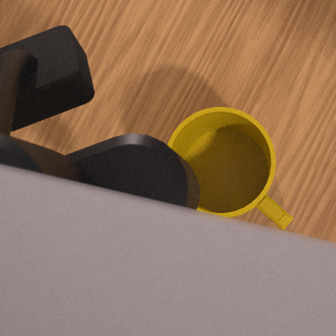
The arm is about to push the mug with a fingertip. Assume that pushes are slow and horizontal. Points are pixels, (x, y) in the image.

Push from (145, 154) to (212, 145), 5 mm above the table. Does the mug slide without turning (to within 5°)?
No
